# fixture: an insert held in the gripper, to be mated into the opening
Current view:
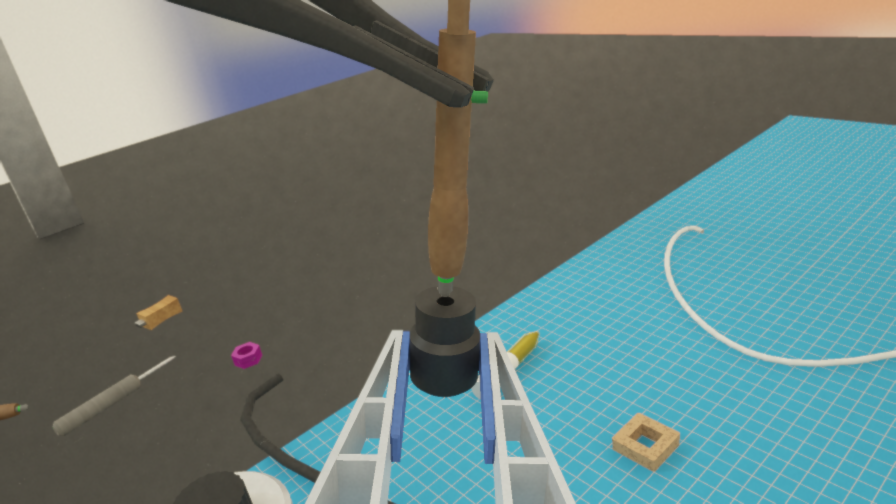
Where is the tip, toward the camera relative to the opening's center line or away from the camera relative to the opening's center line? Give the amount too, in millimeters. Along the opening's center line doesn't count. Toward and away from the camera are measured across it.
away, 1.5 mm

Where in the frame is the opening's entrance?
[445, 301]

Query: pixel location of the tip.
[444, 294]

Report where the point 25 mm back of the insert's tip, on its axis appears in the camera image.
[449, 199]

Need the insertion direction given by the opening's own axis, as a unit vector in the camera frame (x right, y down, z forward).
[-0.02, 0.89, 0.46]

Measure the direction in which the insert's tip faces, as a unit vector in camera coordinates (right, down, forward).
[-0.04, 0.89, 0.45]

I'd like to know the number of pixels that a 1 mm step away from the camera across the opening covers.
2.2

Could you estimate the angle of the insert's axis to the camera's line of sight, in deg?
59°

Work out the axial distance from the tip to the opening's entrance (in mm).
0.9 mm

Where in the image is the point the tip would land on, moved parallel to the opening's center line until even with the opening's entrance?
[444, 297]

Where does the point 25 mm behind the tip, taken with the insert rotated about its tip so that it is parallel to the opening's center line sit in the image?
[446, 199]

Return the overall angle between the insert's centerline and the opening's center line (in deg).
2°
